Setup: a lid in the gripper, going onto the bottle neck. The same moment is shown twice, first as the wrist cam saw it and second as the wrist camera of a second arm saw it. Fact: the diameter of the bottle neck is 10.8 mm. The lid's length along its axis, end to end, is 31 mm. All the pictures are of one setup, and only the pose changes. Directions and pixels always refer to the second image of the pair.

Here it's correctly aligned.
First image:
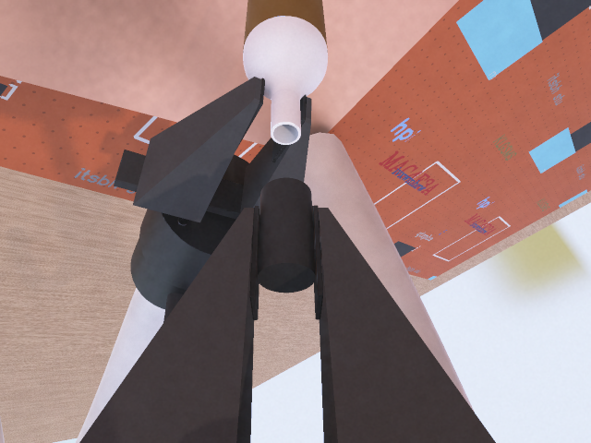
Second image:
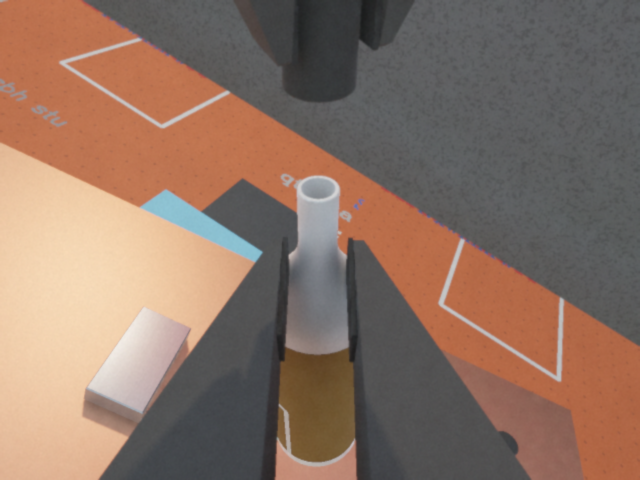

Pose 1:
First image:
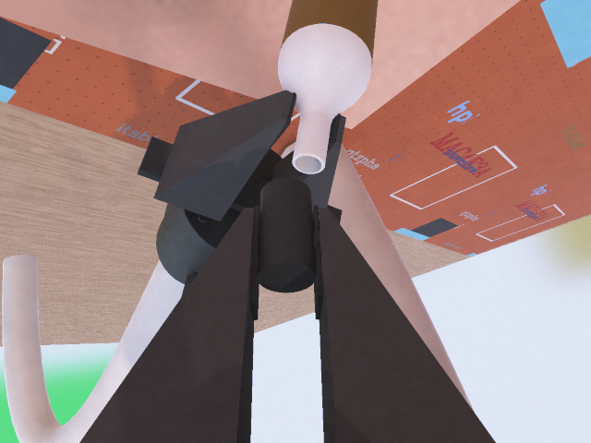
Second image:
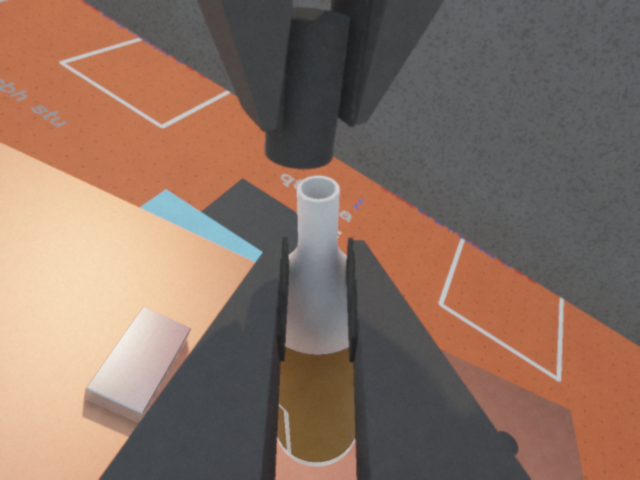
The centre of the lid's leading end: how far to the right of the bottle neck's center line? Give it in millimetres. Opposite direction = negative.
-5
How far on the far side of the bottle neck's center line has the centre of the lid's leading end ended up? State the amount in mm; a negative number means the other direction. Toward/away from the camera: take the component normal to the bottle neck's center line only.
-3
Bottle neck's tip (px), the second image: (318, 188)
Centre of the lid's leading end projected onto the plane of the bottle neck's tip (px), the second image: (299, 195)

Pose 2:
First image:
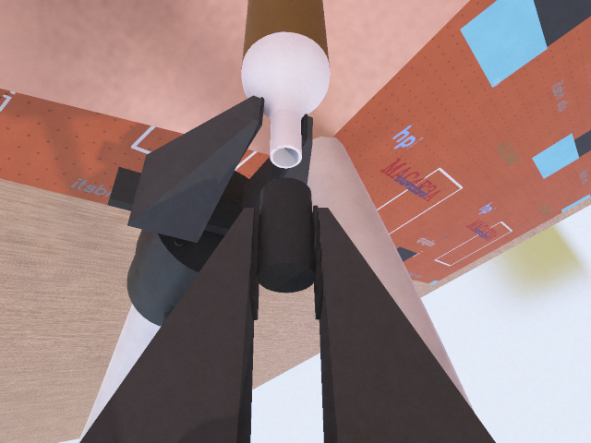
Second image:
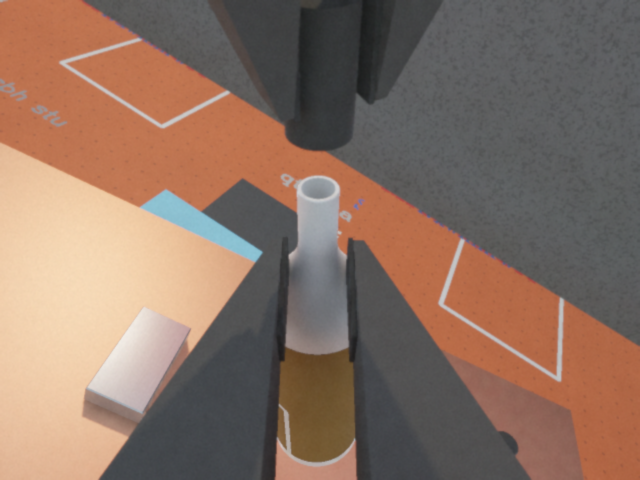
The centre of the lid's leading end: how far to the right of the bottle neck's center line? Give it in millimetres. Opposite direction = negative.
0
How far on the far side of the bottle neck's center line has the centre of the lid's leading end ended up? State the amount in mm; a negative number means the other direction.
0
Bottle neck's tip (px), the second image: (318, 188)
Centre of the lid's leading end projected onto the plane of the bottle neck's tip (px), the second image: (318, 188)
